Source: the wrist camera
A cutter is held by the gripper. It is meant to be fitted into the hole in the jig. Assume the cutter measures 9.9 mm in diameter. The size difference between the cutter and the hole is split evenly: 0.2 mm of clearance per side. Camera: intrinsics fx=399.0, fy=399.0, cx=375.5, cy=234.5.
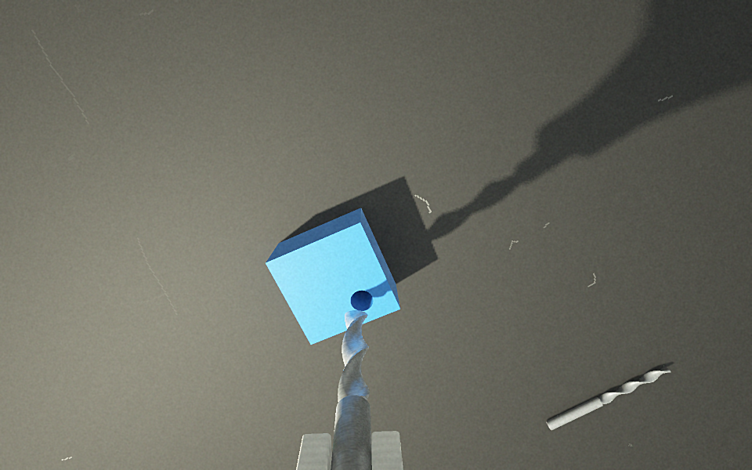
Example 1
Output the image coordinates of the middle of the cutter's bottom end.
[356, 314]

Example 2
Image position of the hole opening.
[361, 300]

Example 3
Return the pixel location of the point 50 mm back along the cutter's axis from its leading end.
[353, 392]

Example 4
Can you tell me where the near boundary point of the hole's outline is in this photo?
[362, 290]

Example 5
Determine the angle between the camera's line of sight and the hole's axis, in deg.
27 deg

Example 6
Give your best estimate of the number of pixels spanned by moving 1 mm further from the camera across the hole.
2.0

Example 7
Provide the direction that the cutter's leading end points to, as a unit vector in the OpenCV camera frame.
[-0.03, -0.28, 0.96]

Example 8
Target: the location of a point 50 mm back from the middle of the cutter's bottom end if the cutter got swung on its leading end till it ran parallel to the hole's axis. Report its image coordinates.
[352, 394]

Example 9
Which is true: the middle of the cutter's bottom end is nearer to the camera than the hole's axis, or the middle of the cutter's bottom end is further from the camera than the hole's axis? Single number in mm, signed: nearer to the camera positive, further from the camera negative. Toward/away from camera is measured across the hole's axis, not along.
-1.6

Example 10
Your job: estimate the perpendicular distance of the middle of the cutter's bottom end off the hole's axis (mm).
2.7 mm
